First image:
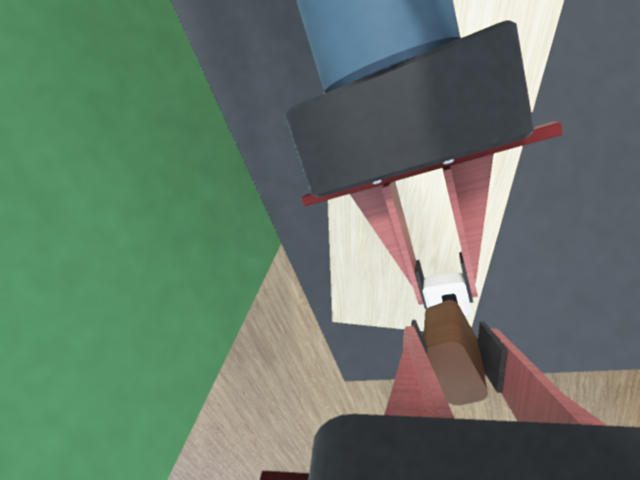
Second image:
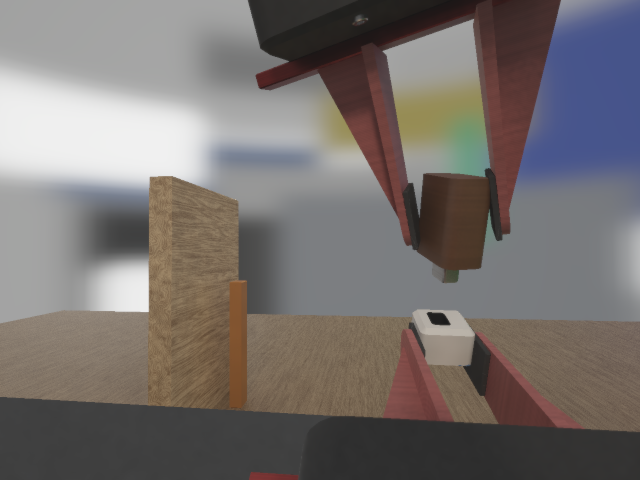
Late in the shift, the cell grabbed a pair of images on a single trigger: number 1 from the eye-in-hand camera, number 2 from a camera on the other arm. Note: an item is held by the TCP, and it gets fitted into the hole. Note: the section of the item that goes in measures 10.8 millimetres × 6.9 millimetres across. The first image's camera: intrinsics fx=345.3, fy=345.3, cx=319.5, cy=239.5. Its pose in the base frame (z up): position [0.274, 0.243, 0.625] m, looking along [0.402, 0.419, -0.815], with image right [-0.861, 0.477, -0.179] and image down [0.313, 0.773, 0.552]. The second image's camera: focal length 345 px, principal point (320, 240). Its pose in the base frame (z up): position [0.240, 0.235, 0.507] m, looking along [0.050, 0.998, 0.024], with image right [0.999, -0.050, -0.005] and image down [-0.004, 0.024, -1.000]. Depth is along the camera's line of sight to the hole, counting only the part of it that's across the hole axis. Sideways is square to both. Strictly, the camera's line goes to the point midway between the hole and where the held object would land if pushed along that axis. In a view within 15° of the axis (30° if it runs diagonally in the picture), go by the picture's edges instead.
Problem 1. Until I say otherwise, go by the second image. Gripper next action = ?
Roll the item 13° clockwise, as seen from its rear end. Move the item 0.7 mm left and 2.0 mm away from the camera. Then push it straight in.

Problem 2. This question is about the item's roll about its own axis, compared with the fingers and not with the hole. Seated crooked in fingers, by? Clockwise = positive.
-31°

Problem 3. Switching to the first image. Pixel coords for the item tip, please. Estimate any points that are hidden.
(450, 318)

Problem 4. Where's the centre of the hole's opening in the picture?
(450, 303)

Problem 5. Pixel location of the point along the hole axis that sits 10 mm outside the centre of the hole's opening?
(451, 312)

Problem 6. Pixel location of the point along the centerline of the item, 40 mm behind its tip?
(454, 370)

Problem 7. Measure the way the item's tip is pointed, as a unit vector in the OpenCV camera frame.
[0.31, -0.31, 0.90]

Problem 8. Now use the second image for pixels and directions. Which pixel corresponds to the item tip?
(444, 278)

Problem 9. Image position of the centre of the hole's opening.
(438, 318)

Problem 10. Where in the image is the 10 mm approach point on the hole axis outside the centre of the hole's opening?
(440, 297)

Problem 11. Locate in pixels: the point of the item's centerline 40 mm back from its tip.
(455, 181)

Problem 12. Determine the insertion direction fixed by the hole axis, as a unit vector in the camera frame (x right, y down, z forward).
[-0.01, 0.97, 0.26]

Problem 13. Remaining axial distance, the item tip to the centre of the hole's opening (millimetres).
19.6 mm

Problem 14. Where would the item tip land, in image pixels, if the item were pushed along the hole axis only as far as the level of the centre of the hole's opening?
(439, 320)

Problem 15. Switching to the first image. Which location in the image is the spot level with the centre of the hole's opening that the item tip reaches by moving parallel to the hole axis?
(449, 300)

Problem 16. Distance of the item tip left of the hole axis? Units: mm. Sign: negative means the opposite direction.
0.4
